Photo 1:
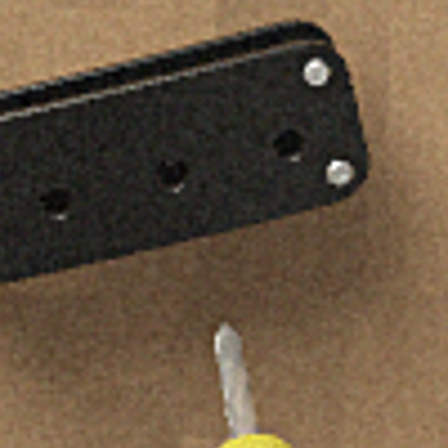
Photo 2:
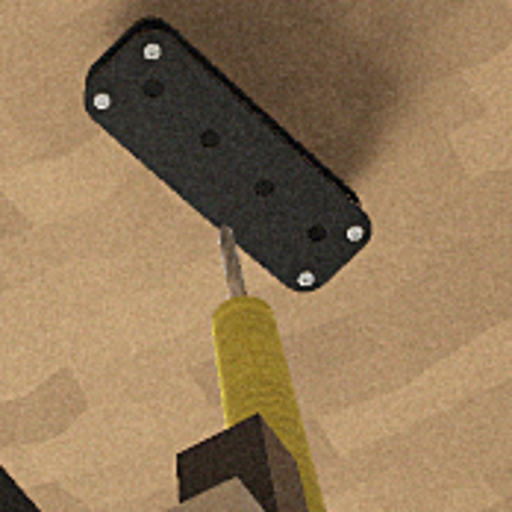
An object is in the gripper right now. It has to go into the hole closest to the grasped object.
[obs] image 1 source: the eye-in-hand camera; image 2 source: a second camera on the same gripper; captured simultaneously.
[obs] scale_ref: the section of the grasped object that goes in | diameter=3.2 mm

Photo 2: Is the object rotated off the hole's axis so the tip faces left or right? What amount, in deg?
0°
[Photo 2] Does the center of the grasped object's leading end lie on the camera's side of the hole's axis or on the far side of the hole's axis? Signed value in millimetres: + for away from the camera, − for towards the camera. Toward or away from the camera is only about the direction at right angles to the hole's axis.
-3.5
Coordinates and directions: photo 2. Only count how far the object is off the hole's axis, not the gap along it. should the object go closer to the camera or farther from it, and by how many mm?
farther from the camera, 3.5 mm
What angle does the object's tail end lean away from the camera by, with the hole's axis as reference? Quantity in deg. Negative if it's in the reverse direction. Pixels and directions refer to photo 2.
0
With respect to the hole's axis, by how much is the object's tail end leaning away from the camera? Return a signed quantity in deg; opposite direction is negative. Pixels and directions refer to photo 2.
0
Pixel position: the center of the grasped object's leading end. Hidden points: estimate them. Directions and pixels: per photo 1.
[224, 325]
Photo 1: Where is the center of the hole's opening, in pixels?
[172, 175]
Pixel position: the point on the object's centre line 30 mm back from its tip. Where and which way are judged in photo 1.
[244, 429]
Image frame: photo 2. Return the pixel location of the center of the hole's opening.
[210, 139]
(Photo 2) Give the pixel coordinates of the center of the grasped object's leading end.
[223, 224]
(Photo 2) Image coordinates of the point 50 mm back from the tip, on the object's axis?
[248, 349]
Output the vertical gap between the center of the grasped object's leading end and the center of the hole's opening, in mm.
62.1 mm
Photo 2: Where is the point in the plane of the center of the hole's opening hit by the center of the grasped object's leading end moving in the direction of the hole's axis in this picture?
[203, 127]
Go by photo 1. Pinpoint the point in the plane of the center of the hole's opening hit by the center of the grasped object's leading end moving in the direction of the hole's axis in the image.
[194, 176]
